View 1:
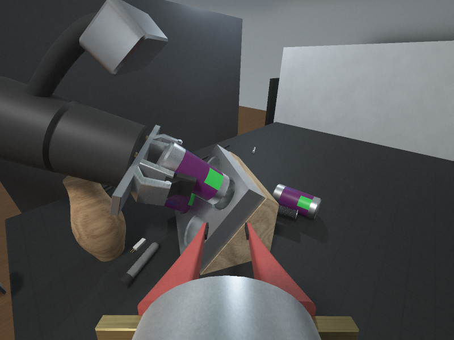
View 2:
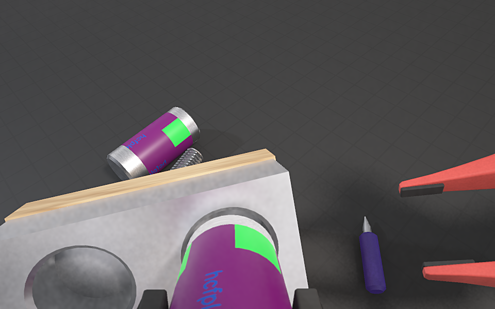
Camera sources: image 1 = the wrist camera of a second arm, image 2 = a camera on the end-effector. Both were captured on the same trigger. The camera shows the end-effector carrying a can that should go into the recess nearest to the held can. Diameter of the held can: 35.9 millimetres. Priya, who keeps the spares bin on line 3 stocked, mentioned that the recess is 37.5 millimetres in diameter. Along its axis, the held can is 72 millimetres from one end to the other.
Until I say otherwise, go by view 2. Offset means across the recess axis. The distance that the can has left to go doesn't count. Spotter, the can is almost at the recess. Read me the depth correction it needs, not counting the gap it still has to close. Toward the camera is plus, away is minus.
-2.3 mm
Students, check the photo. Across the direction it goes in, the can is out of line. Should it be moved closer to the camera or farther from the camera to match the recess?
Farther
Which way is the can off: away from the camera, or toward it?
toward
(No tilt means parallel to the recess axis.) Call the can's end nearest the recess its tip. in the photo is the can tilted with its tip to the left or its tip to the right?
right
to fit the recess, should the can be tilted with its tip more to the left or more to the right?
left
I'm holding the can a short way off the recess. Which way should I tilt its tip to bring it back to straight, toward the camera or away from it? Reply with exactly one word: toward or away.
toward
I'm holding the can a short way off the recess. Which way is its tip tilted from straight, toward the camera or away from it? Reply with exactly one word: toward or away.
away
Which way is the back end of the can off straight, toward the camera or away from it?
Toward the camera, by 1.9°.
